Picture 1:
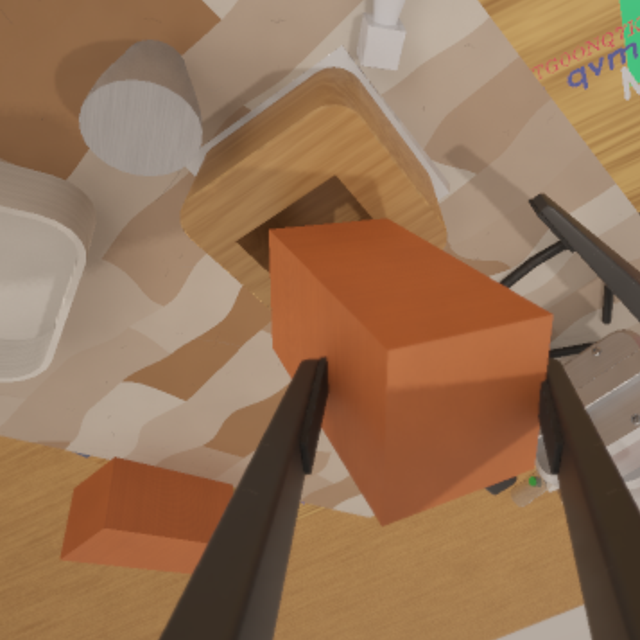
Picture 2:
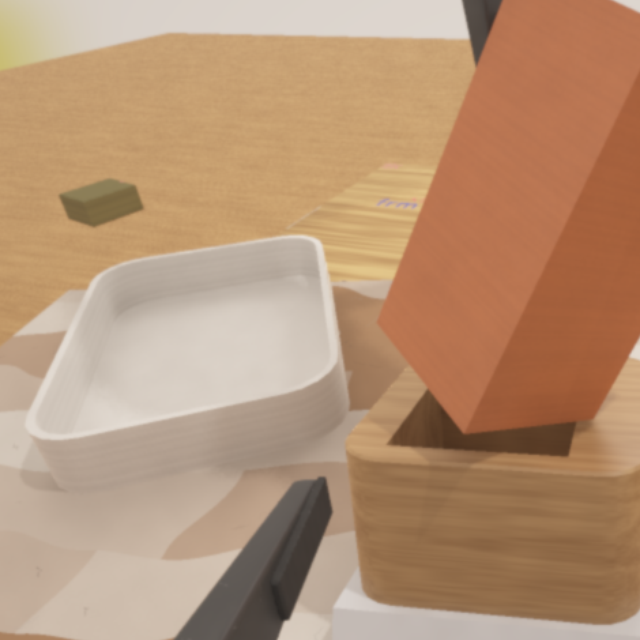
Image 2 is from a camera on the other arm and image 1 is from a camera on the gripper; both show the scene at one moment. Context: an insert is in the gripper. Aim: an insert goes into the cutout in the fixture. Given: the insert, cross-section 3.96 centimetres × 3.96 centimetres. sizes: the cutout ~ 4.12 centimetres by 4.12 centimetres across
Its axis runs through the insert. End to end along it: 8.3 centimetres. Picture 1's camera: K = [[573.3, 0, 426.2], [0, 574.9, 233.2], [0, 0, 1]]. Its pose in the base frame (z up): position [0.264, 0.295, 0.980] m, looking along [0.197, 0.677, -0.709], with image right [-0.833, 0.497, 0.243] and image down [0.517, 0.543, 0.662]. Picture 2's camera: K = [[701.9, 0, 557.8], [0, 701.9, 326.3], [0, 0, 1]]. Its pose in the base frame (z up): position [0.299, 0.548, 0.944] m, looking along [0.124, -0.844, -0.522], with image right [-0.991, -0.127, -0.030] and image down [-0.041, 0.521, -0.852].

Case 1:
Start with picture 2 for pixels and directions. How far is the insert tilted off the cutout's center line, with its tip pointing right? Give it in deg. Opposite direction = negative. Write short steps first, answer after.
Tip at [486, 371]
50 mm back along its center line: [578, 180]
If it were straight, that would be at [478, 154]
The difference has a component of 98.0 px right
At about 4.74 px/mm, that's 98.0 / 4.74 = 20.7 mm
Its rear end leans asin(20.7 / 50) = 24° that way, so its tip points left
So: -24
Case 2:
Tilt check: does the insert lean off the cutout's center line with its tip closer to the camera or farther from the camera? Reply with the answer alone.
farther
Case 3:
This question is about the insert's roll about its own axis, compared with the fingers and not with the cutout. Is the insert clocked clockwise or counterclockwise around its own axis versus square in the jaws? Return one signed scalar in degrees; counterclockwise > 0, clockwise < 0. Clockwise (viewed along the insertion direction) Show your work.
Across its tip, its midline runs from [445, 324] to [534, 426]
Square in the fingers, that would run from [441, 324] to [538, 425]
So it's rolled about 3° clockwise
So: -3
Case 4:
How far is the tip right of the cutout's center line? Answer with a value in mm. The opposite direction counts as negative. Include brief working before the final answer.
Tip at [486, 371], cutout at [495, 409]
Gap along the axis ≈ 12.1 mm
Pushed straight in, it lands at [488, 418]
Its miss has a component of 7.2 px left
Scale that way ≈ 4.11 px/mm
Offset = 7.2 / 4.11 = 1.8 mm
So: -1.8
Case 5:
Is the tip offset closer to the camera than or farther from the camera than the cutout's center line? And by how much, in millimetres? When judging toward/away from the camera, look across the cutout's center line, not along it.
closer, 4.3 mm
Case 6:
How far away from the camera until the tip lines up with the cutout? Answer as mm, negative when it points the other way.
+4.3
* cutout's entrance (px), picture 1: [324, 250]
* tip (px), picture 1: [330, 281]
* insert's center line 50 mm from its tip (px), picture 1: [399, 348]
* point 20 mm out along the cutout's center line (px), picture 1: [323, 286]
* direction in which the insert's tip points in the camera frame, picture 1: [-0.49, -0.27, 0.83]
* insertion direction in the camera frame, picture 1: [-0.13, -0.53, 0.84]
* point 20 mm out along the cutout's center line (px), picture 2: [492, 334]
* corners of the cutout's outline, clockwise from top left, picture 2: [438, 373], [586, 380], [568, 457], [385, 445]
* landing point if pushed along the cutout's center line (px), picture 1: [331, 260]
